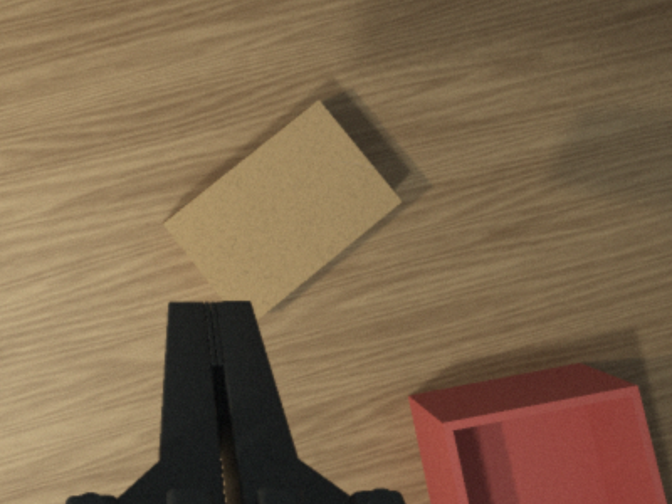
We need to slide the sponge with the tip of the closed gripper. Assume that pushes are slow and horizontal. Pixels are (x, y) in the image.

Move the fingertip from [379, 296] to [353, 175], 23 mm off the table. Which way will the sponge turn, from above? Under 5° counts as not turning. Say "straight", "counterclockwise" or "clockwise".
counterclockwise
